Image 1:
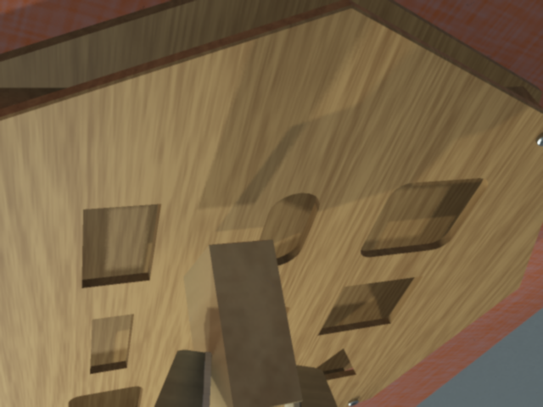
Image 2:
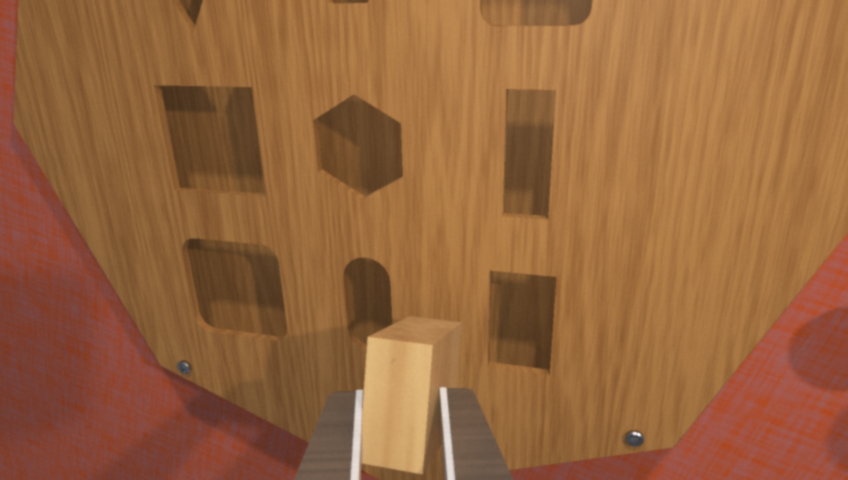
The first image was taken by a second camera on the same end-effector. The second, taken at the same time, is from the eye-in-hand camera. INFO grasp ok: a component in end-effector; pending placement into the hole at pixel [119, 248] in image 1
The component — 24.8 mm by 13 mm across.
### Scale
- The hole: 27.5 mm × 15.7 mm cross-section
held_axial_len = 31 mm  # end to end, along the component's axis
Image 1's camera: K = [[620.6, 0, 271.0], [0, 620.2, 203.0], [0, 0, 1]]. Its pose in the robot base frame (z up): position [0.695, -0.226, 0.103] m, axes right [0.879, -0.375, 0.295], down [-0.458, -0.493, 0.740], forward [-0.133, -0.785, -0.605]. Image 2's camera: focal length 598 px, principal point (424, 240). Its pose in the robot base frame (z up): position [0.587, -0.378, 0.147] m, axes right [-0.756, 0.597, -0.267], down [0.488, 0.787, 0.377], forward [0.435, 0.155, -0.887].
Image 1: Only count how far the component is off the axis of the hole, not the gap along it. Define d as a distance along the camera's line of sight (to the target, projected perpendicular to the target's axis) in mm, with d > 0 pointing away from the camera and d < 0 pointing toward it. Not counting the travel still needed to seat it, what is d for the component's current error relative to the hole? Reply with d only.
-3.2
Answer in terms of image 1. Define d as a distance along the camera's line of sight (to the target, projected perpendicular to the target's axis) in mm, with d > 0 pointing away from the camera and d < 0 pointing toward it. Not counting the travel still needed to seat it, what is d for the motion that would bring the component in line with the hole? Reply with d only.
3.2
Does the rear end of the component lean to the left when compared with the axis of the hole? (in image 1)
Yes
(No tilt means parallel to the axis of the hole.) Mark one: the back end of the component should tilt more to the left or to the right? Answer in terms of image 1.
right
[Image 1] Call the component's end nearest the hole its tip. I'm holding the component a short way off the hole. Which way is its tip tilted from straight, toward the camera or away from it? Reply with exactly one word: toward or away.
toward
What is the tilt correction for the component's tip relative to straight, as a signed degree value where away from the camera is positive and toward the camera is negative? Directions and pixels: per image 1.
+21°
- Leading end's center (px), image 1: (225, 258)
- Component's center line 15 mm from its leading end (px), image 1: (236, 330)
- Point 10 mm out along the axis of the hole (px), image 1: (126, 285)
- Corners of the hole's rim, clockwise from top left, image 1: (83, 209), (161, 203), (149, 280), (81, 288)
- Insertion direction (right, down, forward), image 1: [-0.29, -0.74, 0.60]
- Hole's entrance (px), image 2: (520, 324)
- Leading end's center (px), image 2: (431, 370)
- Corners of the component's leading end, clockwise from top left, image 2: (409, 316), (461, 322), (453, 424), (401, 416)
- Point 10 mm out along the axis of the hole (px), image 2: (515, 345)
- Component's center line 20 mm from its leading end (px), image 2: (409, 391)
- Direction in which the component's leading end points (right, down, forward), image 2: [0.24, -0.01, 0.97]
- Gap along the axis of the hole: 12.0 mm
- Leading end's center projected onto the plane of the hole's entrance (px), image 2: (443, 343)
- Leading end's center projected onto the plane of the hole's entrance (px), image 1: (211, 215)
